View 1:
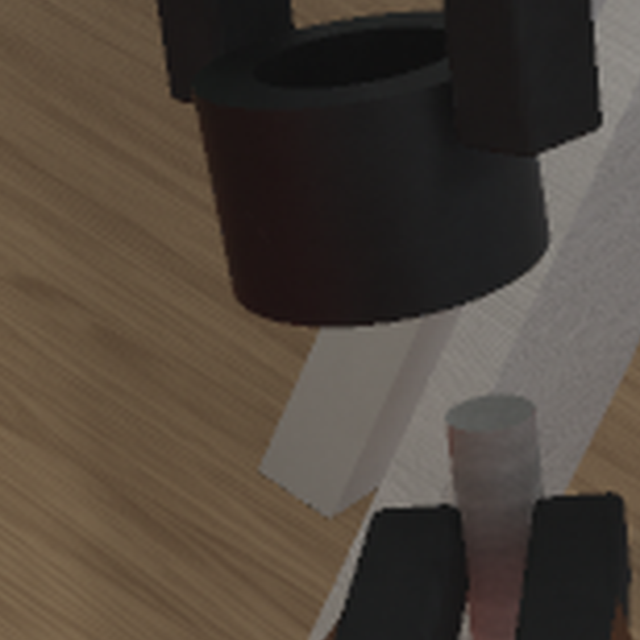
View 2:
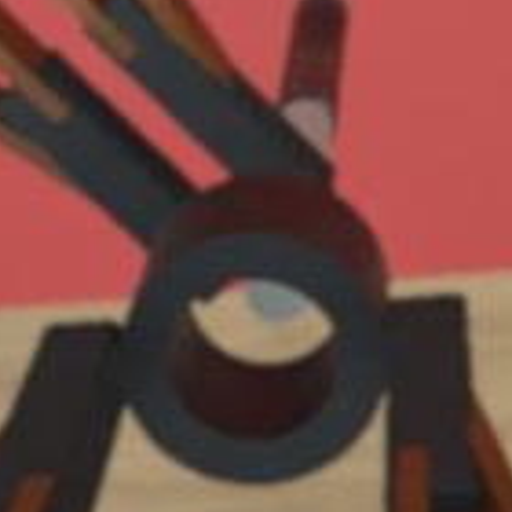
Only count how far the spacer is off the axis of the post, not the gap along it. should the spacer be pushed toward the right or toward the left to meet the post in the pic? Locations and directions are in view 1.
toward the right
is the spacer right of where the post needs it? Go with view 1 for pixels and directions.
no
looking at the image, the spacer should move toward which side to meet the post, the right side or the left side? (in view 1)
the right side
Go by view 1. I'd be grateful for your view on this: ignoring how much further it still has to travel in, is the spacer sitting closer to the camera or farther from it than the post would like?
closer
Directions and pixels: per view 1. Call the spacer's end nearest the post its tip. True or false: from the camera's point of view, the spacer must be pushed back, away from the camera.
True
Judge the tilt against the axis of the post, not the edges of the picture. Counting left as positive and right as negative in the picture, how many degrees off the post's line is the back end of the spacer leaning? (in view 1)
3°
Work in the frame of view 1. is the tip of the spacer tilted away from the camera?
yes
